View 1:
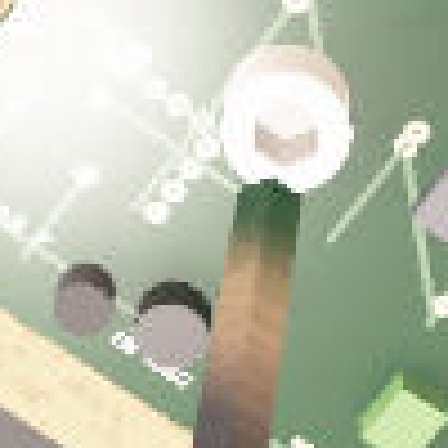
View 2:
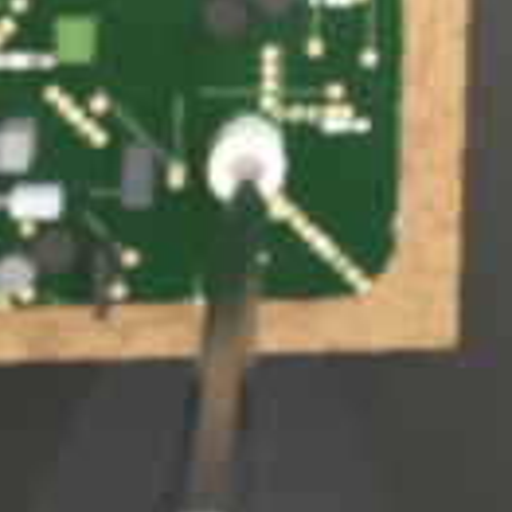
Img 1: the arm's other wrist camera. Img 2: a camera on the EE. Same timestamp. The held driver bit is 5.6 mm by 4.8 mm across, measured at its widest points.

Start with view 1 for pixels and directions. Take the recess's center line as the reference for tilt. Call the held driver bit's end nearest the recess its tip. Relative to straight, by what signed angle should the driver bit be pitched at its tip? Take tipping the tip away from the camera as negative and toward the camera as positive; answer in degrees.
-6°
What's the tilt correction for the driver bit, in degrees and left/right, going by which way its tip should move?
3° left
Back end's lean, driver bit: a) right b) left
b
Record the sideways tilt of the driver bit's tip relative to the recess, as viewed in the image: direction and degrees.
Right, 3°
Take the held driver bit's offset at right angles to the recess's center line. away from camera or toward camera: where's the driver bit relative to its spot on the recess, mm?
away from camera, 1.0 mm
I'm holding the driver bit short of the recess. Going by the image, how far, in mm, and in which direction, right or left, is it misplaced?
1.1 mm, left
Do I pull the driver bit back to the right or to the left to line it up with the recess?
right
